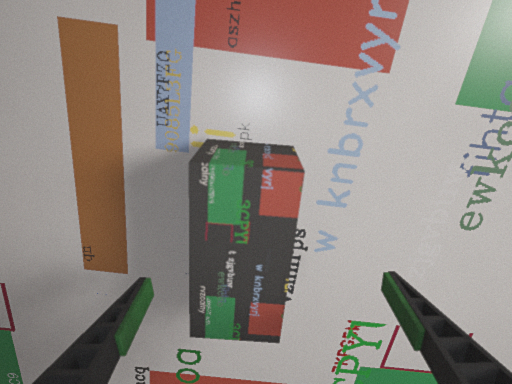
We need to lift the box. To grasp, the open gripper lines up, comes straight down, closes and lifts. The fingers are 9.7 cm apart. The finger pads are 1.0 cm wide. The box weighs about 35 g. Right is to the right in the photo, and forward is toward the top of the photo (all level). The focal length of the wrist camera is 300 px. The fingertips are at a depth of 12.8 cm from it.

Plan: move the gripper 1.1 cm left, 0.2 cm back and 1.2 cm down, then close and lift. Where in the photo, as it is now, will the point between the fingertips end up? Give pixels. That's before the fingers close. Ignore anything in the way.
(240, 269)

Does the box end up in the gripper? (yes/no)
yes

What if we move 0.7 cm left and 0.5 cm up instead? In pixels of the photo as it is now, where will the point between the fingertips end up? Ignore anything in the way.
(248, 291)

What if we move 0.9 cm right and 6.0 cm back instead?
(283, 381)
